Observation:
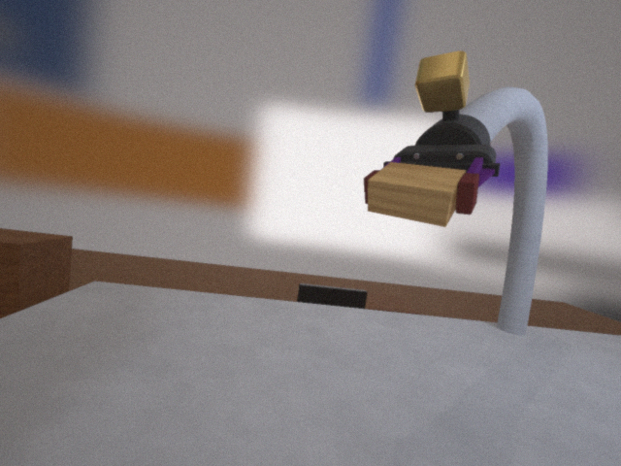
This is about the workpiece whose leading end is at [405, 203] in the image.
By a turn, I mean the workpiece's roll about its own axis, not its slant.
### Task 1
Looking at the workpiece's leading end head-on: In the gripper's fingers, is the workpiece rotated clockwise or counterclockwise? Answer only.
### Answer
clockwise
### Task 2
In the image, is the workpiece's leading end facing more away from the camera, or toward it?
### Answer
toward
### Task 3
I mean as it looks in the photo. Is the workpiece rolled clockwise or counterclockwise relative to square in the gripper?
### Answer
clockwise
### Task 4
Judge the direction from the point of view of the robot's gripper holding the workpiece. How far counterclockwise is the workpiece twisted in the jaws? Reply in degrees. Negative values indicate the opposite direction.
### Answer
5.1
